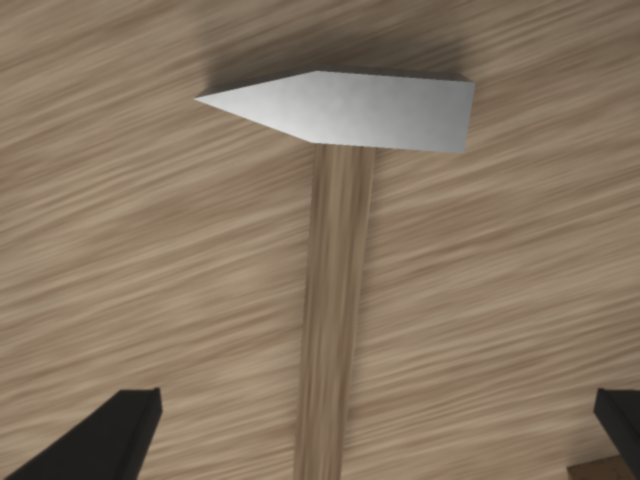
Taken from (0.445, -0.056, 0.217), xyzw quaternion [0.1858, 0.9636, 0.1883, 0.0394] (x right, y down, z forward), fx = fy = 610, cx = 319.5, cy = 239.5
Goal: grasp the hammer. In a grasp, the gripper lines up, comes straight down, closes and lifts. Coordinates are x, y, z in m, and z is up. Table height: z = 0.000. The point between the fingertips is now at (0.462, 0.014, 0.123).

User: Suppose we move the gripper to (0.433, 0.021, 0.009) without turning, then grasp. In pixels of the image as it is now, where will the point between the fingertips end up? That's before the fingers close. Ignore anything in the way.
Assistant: (433, 192)

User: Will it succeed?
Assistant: No
